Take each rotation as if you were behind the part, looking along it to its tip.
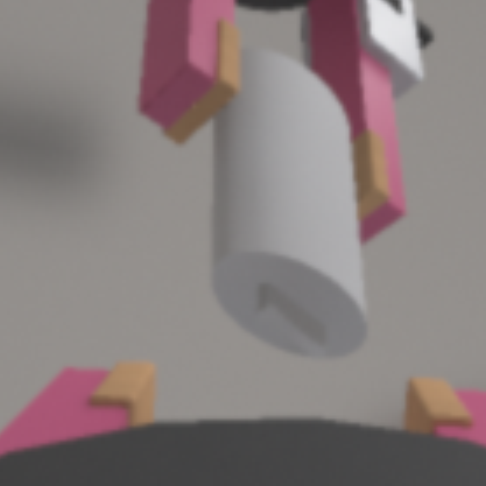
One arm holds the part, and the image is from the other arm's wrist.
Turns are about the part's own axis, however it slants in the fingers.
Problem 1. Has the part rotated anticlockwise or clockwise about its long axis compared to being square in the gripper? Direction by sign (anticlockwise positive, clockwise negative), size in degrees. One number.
10
